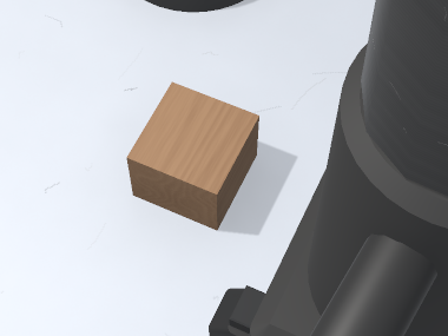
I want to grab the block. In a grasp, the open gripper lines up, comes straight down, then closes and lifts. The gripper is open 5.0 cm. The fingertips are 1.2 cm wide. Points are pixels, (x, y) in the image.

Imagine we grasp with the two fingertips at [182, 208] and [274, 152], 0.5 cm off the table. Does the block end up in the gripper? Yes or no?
No
